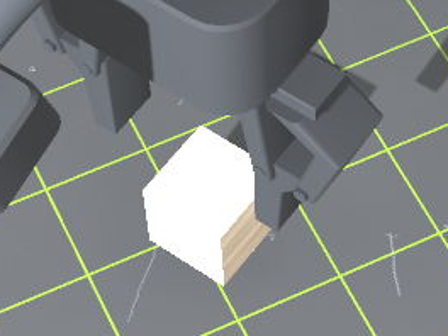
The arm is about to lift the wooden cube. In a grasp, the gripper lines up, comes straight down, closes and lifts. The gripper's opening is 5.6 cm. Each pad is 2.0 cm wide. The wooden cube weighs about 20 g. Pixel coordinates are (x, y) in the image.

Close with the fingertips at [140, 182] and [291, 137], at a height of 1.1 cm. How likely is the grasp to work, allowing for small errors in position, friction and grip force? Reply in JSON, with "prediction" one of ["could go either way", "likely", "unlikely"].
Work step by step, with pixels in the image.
Way in: clear.
The fingers overlap it by 2.1 cm from their tips.
They meet a corner or a slope.
That's too steep for friction to hold.
Answer: {"prediction": "unlikely"}
